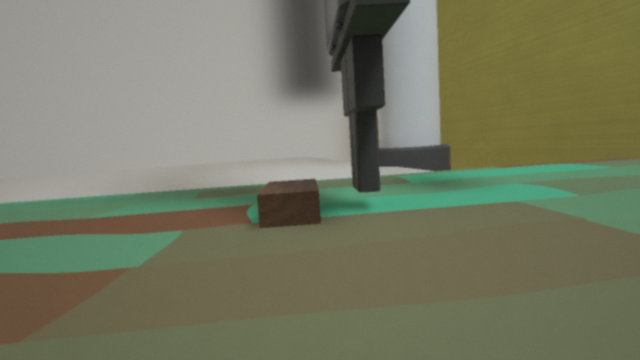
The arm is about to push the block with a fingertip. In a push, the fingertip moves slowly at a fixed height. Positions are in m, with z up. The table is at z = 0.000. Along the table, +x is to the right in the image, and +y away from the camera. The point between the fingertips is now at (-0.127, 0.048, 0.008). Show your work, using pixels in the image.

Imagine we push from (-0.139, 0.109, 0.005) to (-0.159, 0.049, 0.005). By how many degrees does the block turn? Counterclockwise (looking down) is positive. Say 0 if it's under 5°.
Center of mass: (291, 199)
Path: (336, 182) to (299, 199)
The line of the push goes through the center of mass.
That leaves almost no lever to turn it.
Answer: 0
